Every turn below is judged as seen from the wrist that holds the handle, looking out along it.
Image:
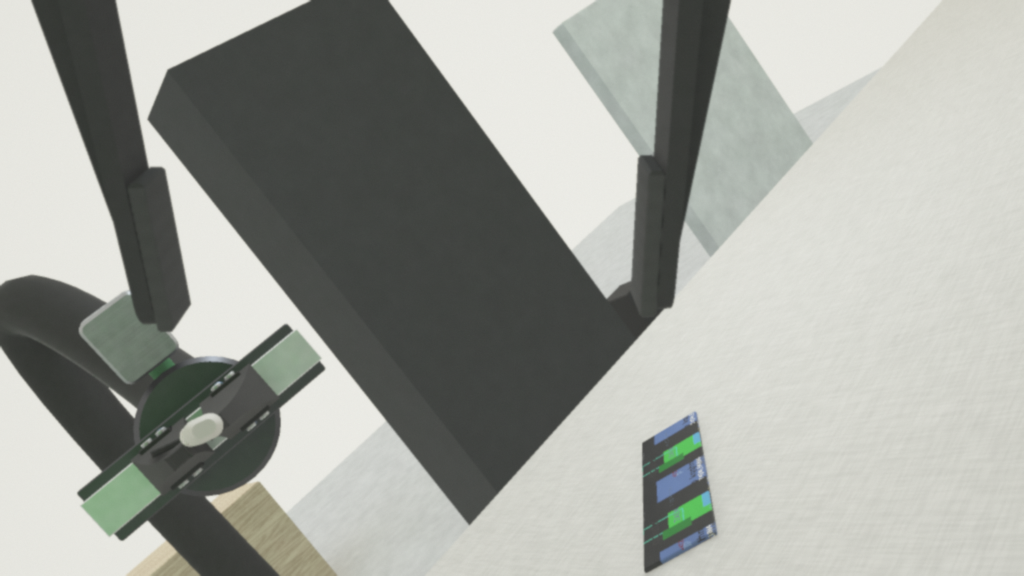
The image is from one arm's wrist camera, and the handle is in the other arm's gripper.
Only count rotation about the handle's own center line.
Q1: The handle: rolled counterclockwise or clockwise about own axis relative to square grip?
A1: Counterclockwise
